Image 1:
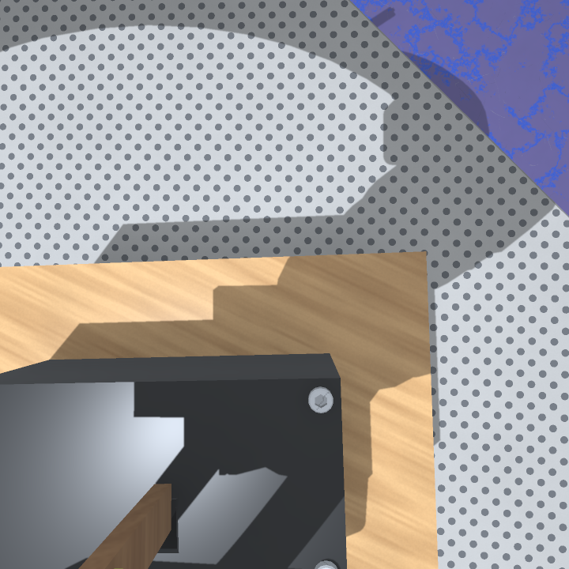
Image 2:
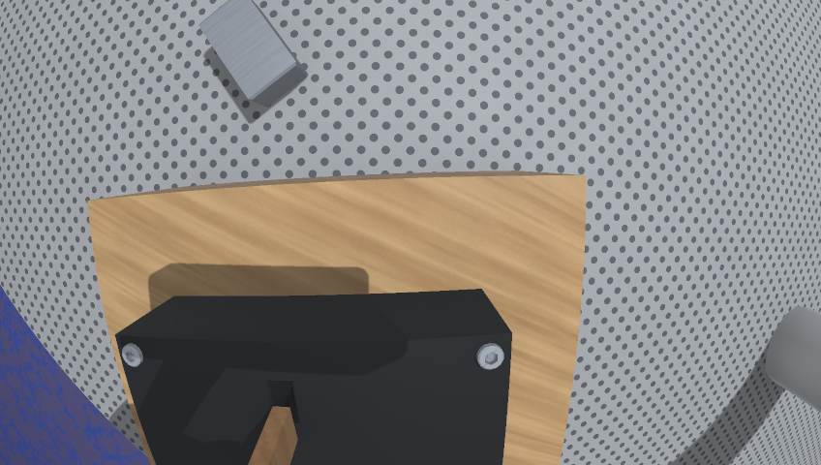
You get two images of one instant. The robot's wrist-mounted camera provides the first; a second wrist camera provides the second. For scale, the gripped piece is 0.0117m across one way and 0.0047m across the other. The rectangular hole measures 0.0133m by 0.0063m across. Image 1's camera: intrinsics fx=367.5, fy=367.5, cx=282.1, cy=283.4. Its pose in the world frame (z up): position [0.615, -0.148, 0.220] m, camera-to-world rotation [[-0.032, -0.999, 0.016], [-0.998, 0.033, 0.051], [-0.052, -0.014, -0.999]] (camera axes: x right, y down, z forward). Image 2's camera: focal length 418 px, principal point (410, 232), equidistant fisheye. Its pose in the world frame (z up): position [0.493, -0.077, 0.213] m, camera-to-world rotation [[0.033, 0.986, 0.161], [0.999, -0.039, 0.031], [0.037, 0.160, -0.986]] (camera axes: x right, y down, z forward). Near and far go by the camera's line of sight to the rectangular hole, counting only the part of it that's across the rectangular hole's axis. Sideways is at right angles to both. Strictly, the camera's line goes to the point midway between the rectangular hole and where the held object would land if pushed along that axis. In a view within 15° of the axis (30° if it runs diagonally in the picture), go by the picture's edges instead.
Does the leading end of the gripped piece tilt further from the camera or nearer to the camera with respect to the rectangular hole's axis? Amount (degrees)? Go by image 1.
7° further
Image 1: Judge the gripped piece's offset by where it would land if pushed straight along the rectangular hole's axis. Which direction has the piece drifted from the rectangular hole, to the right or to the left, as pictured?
It has drifted to the left.
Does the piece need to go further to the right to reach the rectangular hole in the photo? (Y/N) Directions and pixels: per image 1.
Y
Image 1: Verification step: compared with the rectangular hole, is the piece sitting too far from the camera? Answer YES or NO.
NO
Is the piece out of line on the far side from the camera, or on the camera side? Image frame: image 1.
On the camera side, 4.7 mm.
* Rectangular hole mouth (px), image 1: (164, 525)
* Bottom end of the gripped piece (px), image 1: (162, 507)
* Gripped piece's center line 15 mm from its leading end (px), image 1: (140, 537)
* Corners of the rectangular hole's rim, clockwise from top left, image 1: (152, 501), (174, 500), (176, 550), (153, 550)
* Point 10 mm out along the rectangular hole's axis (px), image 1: (148, 552)
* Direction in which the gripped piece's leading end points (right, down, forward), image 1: [0.01, 0.14, 0.99]
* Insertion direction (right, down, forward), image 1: [0.05, 0.01, 1.00]
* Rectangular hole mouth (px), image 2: (283, 403)
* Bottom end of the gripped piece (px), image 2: (285, 423)
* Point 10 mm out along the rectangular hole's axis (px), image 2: (273, 425)
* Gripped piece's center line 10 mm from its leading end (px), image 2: (276, 449)
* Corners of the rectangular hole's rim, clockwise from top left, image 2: (267, 381), (291, 382), (298, 424), (275, 424)
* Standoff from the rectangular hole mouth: 1.0 mm
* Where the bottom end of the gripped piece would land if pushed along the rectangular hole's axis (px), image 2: (286, 421)
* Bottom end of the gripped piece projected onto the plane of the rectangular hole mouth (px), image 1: (163, 504)
